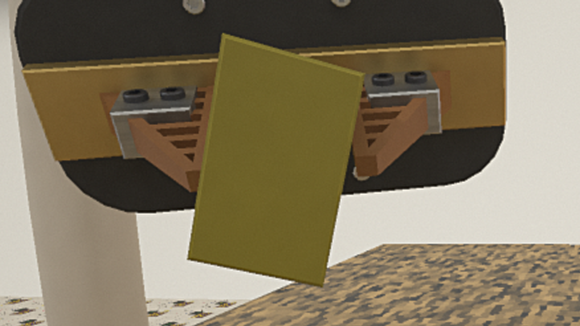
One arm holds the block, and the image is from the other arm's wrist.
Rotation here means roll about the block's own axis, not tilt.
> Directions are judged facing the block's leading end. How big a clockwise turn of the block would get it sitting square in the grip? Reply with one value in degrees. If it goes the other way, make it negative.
-19

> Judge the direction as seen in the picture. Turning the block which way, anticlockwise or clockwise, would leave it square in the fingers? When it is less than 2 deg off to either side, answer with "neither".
anticlockwise

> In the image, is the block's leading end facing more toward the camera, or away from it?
toward

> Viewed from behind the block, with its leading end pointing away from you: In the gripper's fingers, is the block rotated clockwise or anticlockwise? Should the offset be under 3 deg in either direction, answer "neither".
anticlockwise

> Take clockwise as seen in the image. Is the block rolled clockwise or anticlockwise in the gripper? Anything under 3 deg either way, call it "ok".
clockwise
